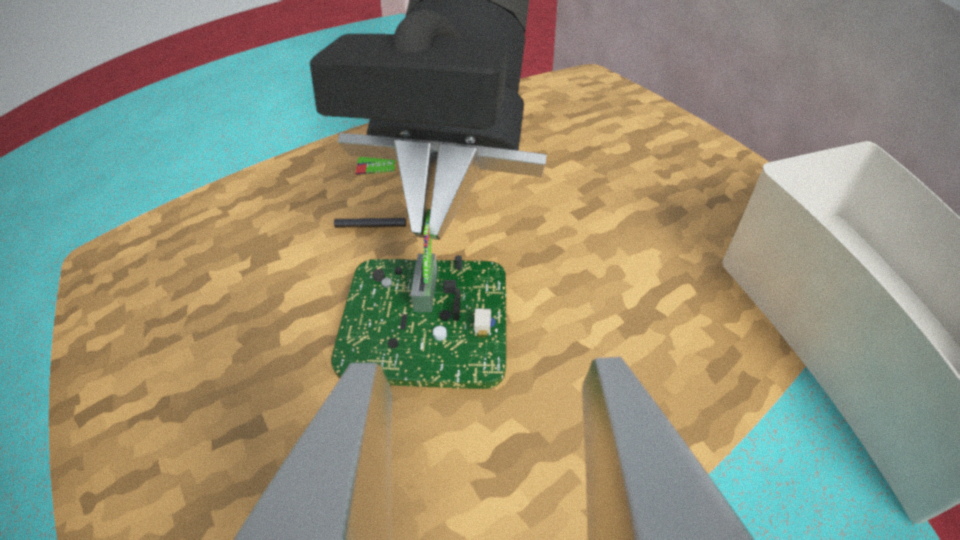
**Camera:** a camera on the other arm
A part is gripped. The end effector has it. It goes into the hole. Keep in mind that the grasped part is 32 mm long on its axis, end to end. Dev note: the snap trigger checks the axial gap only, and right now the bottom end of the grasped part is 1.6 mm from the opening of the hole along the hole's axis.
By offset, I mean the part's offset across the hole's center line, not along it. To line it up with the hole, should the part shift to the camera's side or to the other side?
the camera's side

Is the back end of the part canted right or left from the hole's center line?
Right

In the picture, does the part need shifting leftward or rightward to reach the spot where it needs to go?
It needs shifting leftward.

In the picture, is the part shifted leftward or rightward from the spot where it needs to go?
It's shifted rightward.

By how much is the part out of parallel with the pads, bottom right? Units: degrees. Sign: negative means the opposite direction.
0

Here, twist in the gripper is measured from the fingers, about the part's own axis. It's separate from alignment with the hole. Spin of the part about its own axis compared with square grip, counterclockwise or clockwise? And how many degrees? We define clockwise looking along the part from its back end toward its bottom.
Counterclockwise, 7°

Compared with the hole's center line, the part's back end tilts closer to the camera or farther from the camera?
Farther

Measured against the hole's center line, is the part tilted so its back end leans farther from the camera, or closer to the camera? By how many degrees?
Farther, 6°
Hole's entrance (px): (423, 273)
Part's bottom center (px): (427, 268)
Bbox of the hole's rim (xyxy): [418, 257, 428, 290]
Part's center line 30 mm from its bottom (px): (427, 224)
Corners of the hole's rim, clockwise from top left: (423, 257), (428, 257), (423, 290), (418, 290)
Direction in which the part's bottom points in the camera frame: [-0.07, 0.77, 0.63]
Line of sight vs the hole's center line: 43°
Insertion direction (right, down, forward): [0.01, 0.69, 0.72]
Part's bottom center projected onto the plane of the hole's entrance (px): (427, 270)
